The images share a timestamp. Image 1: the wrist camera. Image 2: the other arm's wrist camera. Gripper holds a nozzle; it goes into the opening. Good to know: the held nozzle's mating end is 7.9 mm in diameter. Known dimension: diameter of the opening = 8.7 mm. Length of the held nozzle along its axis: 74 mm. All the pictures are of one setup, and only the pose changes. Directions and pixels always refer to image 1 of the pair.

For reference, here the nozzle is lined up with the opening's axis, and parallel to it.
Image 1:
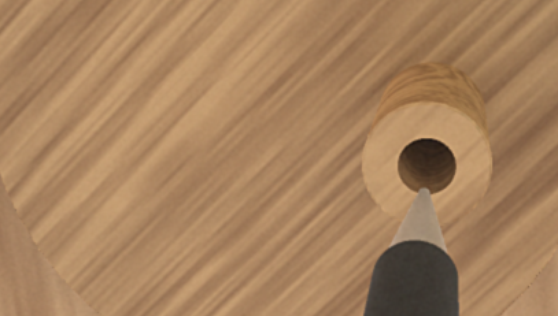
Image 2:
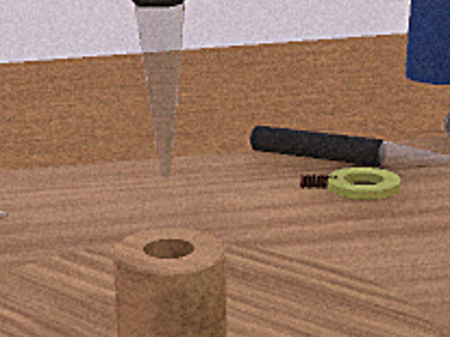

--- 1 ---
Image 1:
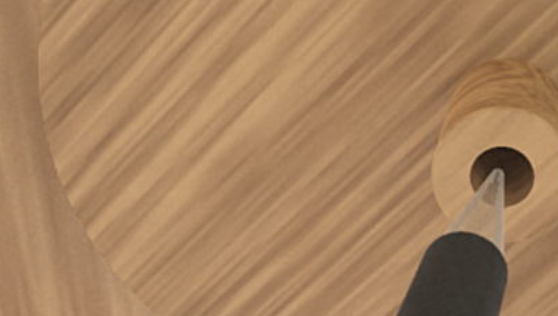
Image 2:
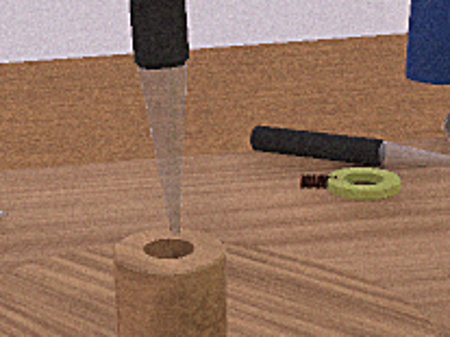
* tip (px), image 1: [497, 174]
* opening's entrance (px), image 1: [501, 177]
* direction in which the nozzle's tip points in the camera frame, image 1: [0.20, -0.31, 0.93]
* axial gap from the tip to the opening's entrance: 2.6 mm

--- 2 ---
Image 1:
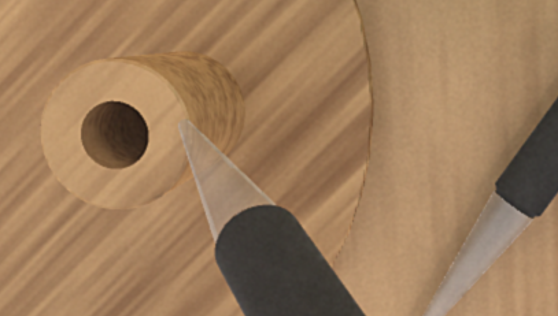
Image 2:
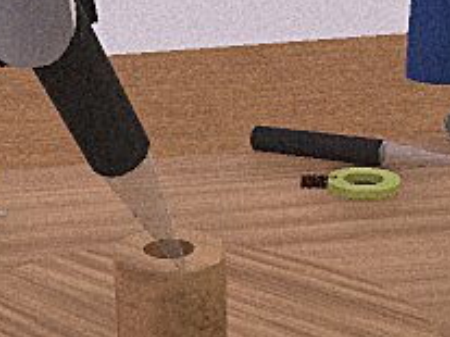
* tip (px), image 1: [184, 124]
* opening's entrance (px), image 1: [114, 135]
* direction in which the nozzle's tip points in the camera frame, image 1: [-0.44, -0.42, 0.79]
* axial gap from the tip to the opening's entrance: 0.6 mm

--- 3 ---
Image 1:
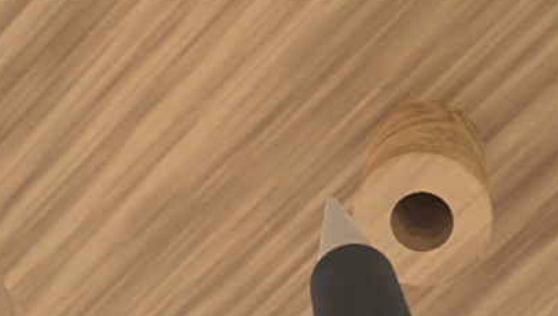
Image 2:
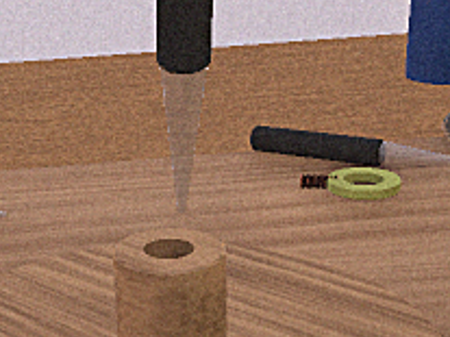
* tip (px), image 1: [331, 202]
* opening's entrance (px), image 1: [421, 222]
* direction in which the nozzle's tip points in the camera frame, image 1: [-0.15, -0.23, 0.96]
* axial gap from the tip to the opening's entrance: 2.1 mm
